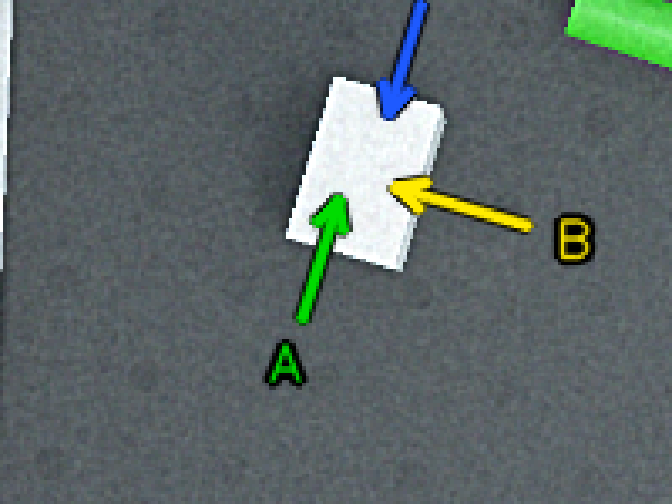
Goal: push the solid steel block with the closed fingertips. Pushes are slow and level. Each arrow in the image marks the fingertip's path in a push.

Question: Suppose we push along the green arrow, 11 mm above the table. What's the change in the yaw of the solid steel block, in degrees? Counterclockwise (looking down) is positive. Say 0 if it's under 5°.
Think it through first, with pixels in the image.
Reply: The push goes from [302, 318] to [338, 200].
In the image, it goes mostly up.
The center of mass is at [368, 176]. Projected to the push's height, it's at [371, 179].
The push's line passes left of the center of mass.
Pushing up, left of the center of mass, turns it clockwise.
Answer: -11
